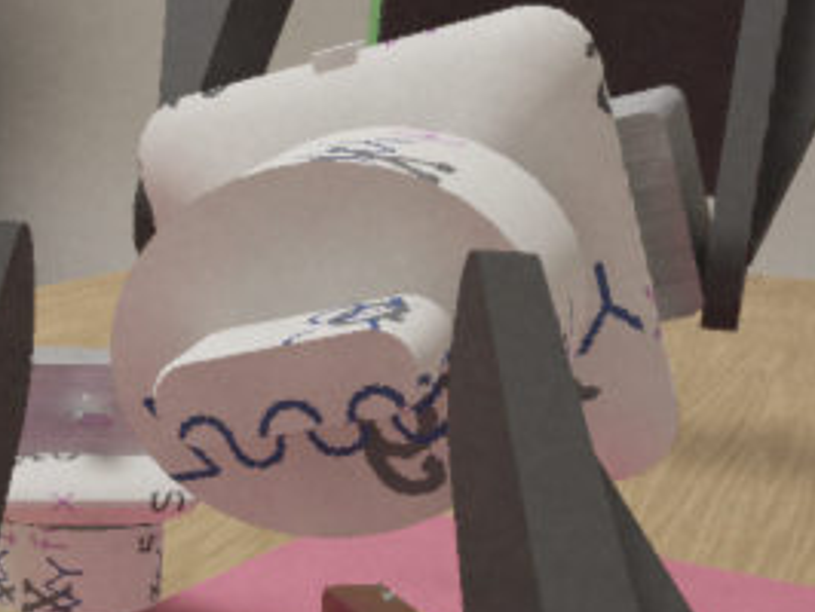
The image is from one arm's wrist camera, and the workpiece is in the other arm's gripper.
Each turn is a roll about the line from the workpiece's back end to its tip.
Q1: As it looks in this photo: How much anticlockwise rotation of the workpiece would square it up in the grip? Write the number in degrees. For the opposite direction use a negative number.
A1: -17.4
